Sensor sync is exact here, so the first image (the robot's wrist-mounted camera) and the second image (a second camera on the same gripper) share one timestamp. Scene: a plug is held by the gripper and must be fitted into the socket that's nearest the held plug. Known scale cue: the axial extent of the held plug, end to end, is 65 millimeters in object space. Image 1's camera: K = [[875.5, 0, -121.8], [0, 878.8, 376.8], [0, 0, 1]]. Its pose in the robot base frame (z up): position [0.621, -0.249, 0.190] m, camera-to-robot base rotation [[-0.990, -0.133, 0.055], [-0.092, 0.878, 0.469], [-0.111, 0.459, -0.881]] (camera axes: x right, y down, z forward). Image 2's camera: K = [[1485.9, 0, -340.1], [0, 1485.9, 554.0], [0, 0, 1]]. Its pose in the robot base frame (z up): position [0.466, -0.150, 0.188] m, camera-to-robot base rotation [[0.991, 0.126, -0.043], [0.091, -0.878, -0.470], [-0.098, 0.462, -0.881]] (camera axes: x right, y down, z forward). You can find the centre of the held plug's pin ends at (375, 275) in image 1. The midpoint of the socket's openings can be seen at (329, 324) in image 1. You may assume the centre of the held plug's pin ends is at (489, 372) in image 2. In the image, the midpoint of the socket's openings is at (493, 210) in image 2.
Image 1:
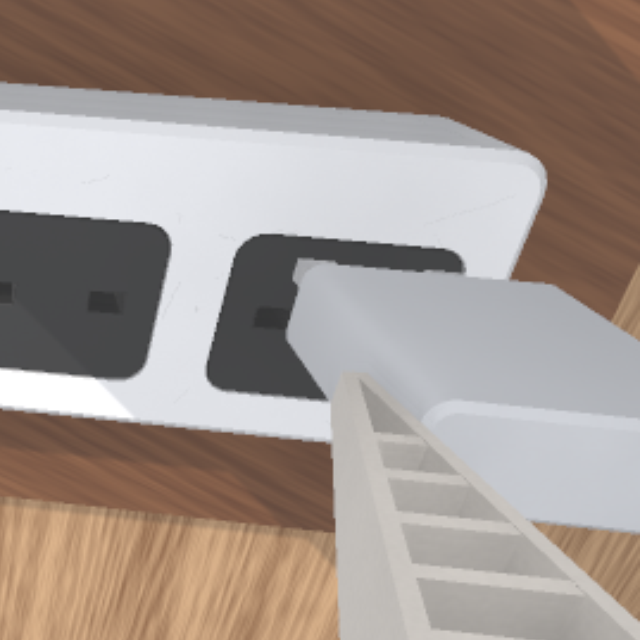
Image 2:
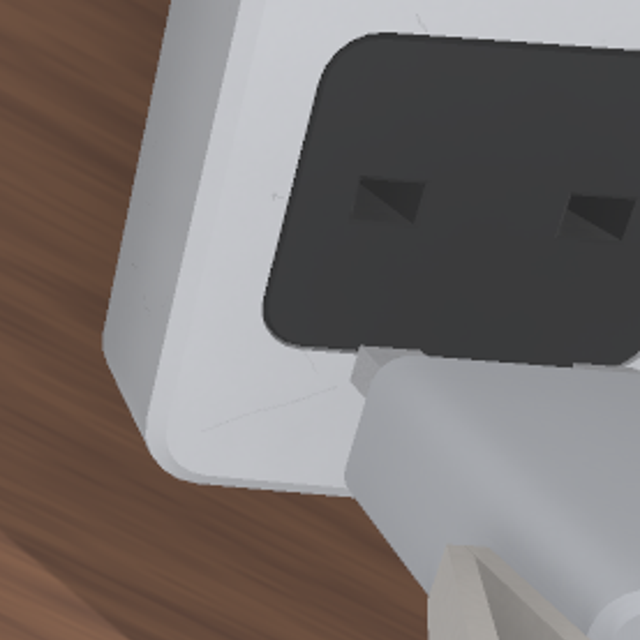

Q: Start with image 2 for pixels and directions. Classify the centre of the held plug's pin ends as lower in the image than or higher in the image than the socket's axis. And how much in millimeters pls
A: Lower, 14.5 mm
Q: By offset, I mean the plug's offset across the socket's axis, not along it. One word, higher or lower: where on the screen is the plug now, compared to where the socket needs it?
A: lower
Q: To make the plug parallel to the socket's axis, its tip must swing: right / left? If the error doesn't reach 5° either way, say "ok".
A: ok
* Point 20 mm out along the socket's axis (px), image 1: (368, 369)
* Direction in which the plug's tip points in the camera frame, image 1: [0.12, -0.46, 0.88]
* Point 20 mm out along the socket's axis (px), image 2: (575, 264)
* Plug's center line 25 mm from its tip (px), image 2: (599, 470)
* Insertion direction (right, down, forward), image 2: [0.10, -0.46, 0.88]
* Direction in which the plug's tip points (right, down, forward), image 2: [0.09, -0.46, 0.88]
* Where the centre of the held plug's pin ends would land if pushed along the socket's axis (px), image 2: (451, 338)
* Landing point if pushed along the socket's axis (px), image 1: (352, 254)
